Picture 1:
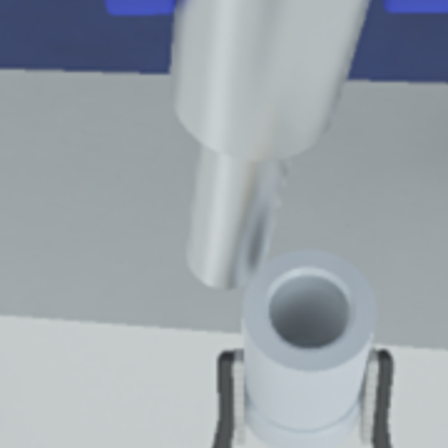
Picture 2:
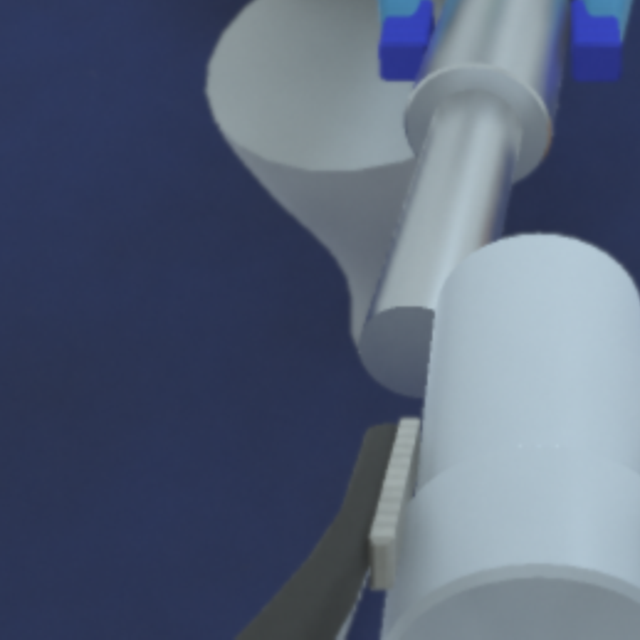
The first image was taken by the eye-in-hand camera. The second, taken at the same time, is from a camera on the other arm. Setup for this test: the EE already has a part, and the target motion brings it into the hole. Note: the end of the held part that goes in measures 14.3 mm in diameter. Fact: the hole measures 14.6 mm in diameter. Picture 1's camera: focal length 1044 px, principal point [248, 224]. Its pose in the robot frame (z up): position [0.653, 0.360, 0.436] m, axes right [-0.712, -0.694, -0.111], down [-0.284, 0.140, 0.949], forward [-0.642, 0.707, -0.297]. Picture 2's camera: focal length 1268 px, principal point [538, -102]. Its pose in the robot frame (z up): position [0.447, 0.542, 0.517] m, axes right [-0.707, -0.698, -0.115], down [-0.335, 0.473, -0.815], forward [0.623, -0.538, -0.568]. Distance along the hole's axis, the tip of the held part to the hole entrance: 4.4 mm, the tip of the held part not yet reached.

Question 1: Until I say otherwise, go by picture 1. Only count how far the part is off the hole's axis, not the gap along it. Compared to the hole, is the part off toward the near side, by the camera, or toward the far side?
Toward the far side, 8.5 mm.
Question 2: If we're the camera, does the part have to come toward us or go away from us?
toward us
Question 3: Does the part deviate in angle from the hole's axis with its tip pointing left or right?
Left
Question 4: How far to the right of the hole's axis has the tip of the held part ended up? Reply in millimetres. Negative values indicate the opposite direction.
-15.0
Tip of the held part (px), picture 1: [226, 253]
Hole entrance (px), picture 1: [309, 308]
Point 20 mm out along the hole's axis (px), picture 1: [314, 256]
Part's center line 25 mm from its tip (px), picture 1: [238, 180]
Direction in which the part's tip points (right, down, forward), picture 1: [-0.10, 0.49, 0.87]
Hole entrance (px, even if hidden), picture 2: [538, 319]
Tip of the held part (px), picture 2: [416, 352]
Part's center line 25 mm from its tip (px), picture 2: [451, 223]
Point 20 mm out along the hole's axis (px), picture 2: [538, 212]
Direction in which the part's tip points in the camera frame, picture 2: [-0.11, 0.39, -0.91]
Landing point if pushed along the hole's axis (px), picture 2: [412, 379]
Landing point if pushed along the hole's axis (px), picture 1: [226, 264]
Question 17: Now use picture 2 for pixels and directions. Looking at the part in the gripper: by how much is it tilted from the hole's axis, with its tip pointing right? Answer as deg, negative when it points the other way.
-6
